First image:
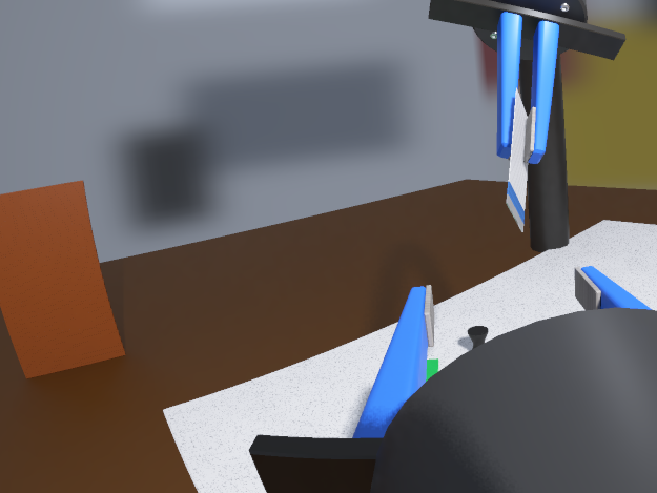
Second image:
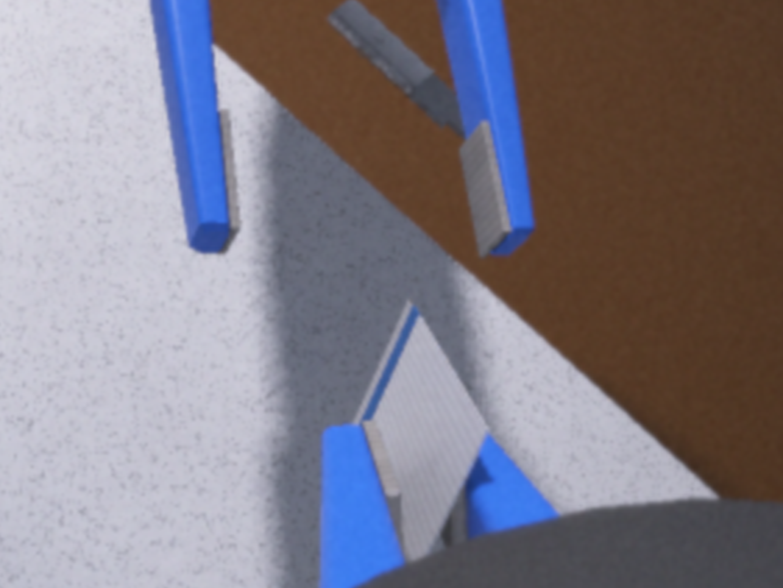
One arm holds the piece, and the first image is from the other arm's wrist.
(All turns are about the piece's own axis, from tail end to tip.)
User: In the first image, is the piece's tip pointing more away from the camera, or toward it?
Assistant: toward
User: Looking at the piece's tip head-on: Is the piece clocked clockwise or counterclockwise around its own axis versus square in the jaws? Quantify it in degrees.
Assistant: 27.9° counterclockwise
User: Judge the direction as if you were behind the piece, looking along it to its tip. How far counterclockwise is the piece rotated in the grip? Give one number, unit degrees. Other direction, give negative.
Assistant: -27.9
